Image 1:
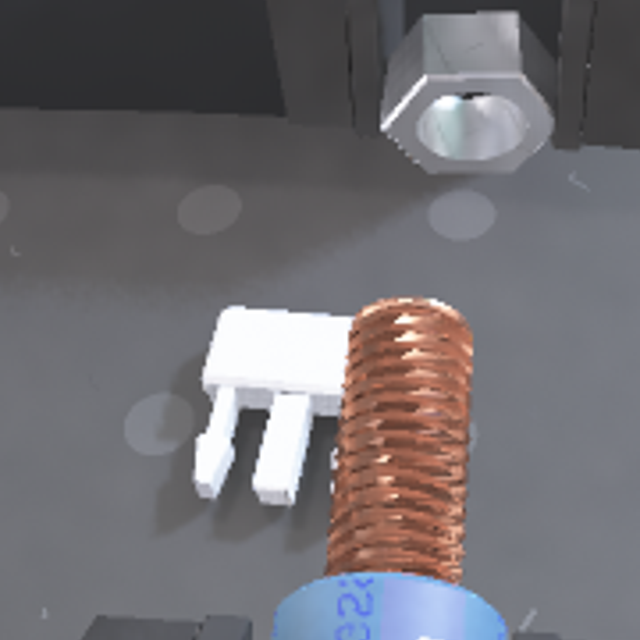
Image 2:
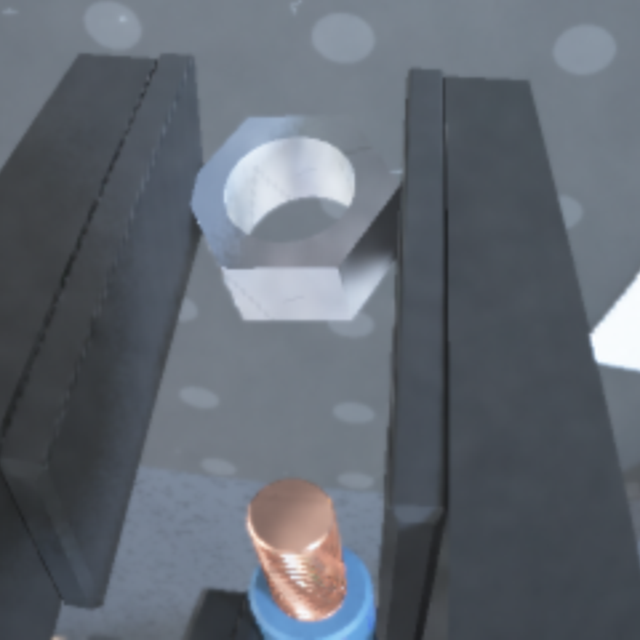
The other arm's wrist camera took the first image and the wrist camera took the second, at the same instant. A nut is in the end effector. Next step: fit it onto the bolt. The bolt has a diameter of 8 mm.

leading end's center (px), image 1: [472, 127]
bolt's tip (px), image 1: [411, 331]
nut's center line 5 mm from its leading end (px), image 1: [470, 81]
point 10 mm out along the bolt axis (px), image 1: [420, 212]
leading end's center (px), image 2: [306, 245]
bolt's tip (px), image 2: [290, 514]
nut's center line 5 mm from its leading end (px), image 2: [293, 203]
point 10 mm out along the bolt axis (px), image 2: [277, 463]
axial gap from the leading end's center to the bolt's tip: 27.2 mm
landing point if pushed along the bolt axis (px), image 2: [331, 432]
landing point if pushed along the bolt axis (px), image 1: [457, 409]

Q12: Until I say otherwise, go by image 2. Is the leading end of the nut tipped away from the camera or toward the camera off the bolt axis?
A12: away

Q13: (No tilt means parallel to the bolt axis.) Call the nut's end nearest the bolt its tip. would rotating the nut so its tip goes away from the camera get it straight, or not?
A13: no

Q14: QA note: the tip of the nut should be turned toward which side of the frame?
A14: Left

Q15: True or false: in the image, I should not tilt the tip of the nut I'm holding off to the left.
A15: False

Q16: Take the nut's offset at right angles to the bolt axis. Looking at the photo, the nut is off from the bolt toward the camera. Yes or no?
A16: No

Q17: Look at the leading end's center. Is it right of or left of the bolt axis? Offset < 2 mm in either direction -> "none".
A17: right
